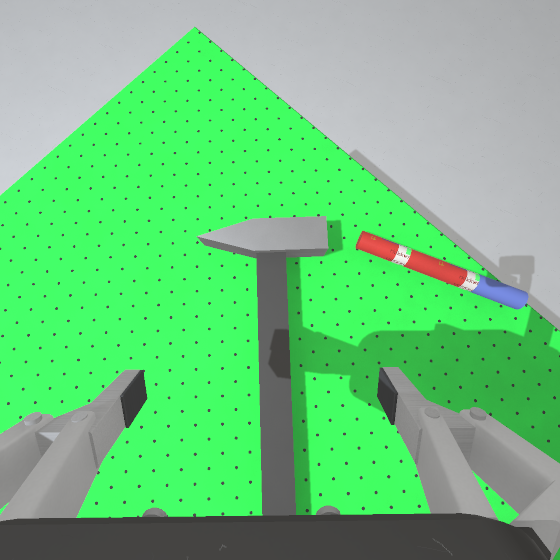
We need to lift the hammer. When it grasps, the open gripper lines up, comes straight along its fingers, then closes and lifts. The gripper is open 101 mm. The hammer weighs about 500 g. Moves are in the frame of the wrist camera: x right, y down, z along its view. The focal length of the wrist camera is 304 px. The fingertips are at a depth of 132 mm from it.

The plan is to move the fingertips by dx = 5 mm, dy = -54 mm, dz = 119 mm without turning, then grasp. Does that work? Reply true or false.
true

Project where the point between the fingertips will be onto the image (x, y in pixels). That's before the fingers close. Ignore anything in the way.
(276, 268)

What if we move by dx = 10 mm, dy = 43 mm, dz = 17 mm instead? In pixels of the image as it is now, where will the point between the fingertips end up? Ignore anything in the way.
(283, 459)

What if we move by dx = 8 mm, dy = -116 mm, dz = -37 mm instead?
(280, 51)

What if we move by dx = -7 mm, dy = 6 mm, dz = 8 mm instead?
(247, 390)

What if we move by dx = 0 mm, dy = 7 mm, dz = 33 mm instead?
(266, 375)
